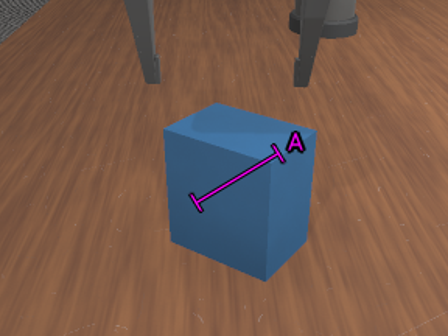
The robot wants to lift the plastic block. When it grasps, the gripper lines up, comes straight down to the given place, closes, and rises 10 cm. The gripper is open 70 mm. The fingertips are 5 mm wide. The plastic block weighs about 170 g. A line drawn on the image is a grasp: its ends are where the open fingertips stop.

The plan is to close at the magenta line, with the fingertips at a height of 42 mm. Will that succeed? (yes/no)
yes
